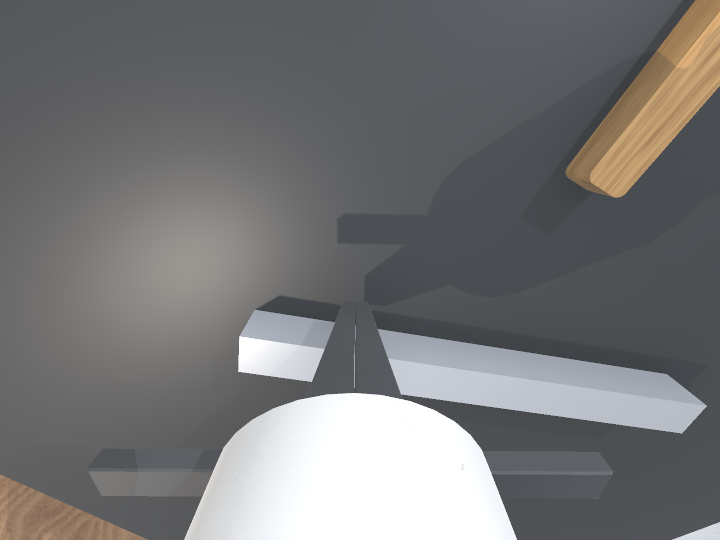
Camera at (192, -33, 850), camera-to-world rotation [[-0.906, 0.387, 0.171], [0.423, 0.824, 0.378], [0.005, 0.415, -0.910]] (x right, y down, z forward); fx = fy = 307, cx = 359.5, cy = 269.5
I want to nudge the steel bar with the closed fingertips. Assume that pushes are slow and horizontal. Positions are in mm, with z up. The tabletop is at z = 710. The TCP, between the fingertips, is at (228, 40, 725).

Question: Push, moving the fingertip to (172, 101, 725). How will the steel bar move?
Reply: It slides along with almost no turn.

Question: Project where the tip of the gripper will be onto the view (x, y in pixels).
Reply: (501, 366)

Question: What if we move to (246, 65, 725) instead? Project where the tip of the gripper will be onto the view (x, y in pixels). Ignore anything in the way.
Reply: (343, 365)
